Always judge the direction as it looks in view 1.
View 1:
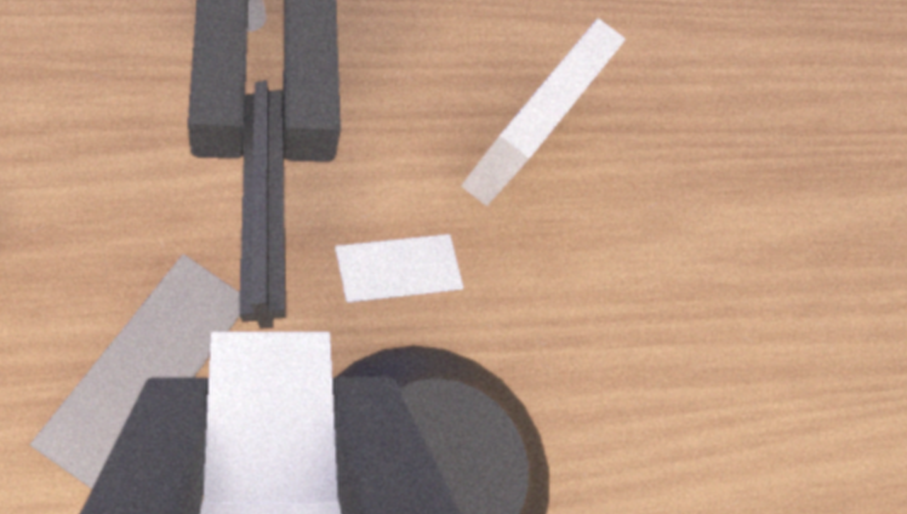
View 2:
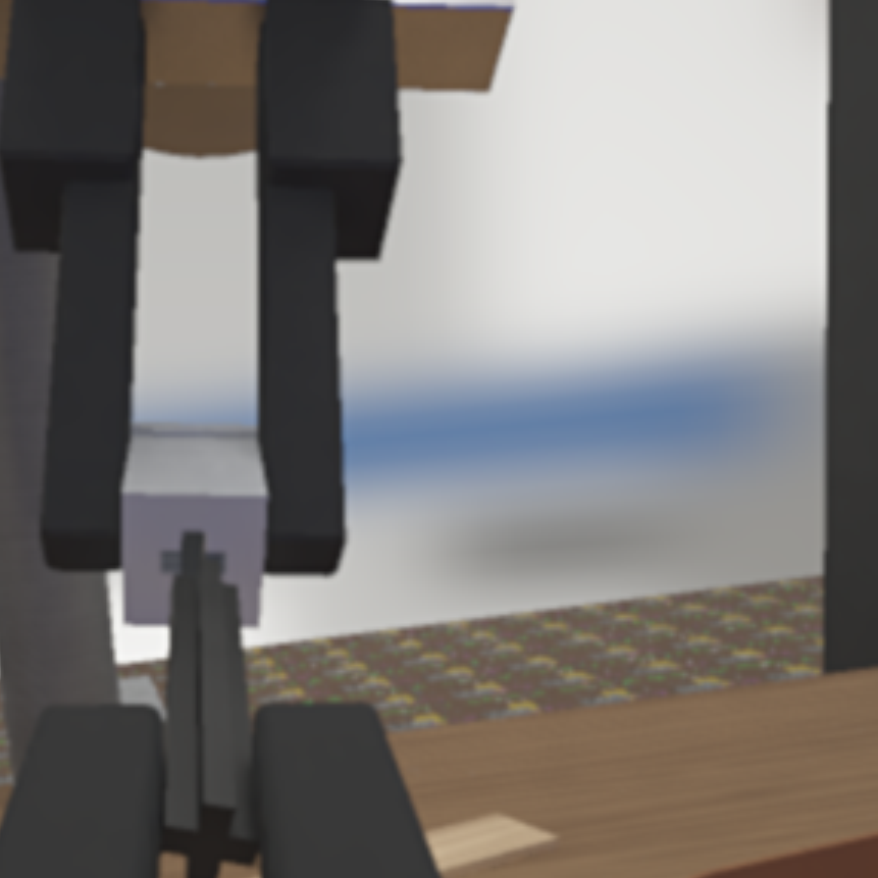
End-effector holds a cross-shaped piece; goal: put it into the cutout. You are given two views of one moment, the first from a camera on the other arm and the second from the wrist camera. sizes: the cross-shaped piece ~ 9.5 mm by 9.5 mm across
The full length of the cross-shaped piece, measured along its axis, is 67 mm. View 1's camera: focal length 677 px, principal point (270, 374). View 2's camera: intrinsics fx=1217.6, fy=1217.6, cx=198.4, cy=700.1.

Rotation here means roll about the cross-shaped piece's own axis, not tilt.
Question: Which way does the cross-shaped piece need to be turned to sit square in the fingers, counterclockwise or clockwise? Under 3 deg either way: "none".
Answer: clockwise
